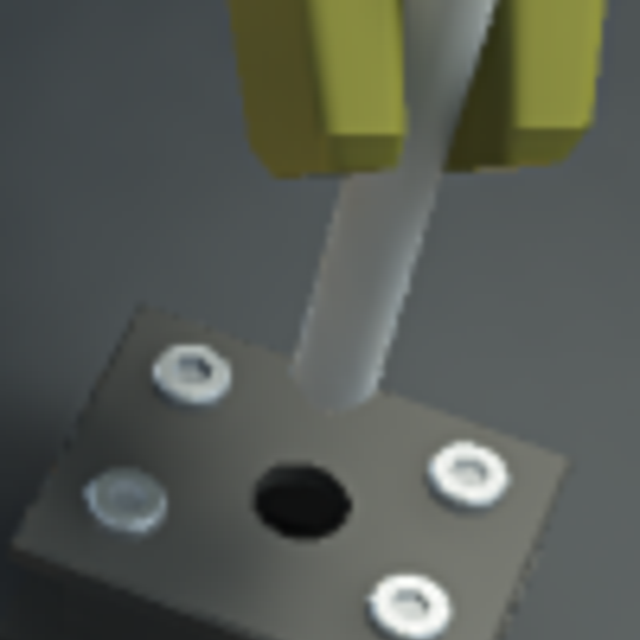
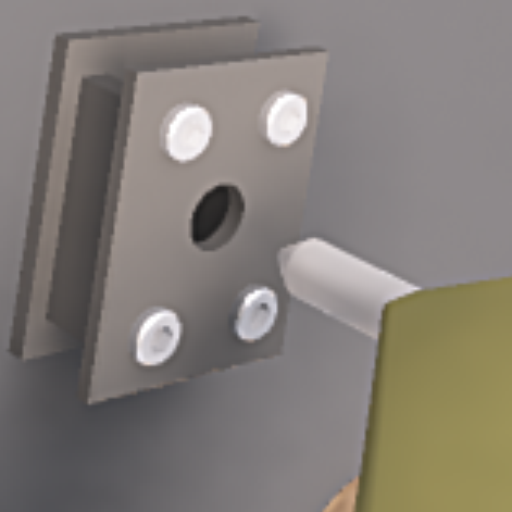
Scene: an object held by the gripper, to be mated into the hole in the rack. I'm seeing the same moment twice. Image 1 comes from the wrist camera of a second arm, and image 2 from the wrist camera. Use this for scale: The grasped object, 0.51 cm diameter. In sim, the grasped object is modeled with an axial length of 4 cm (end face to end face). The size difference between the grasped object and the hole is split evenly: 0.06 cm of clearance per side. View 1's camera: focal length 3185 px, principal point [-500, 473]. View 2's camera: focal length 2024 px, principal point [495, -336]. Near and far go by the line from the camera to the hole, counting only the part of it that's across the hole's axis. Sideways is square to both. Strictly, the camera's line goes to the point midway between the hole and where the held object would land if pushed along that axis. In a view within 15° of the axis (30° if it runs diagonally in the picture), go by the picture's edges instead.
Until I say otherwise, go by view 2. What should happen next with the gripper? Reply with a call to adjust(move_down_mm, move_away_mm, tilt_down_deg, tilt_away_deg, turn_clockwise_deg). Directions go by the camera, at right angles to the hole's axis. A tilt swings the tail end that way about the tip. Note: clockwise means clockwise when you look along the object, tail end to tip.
adjust(-0.2, 0.1, 1, 0, 0)
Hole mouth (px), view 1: [301, 501]
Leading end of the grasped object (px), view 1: [325, 406]
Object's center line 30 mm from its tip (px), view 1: [426, 59]
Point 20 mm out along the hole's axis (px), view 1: [357, 294]
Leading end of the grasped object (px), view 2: [283, 255]
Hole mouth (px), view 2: [217, 217]
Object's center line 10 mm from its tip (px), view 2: [363, 296]
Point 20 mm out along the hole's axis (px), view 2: [370, 298]
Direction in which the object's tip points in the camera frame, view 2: [-0.74, -0.15, 0.66]
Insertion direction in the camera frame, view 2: [-0.73, -0.16, 0.66]
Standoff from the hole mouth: 9 mm
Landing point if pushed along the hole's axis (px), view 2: [215, 219]
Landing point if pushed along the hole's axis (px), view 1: [300, 498]
